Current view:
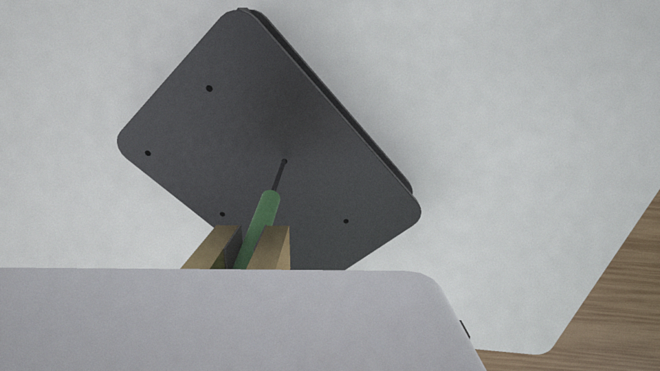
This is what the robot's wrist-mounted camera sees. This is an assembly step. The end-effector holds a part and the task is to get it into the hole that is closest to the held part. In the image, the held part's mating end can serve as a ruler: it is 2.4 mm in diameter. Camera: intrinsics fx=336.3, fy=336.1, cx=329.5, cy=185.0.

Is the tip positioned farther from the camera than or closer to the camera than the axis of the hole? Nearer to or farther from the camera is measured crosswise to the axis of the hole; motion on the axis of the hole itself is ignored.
Closer
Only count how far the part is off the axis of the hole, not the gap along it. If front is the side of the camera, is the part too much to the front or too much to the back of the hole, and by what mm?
Too much to the front, 2.4 mm.
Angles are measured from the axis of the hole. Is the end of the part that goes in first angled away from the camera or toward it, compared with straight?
toward
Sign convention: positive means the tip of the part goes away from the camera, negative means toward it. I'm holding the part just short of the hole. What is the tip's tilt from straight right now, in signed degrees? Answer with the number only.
-5
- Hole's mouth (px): x=284, y=161
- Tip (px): x=284, y=159
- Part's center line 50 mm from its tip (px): x=265, y=212
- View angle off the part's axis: 30°
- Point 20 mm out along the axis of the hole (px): x=279, y=177
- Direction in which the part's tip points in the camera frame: [0.05, -0.53, 0.84]
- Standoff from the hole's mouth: 0.0019 m
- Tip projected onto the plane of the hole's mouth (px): x=285, y=157
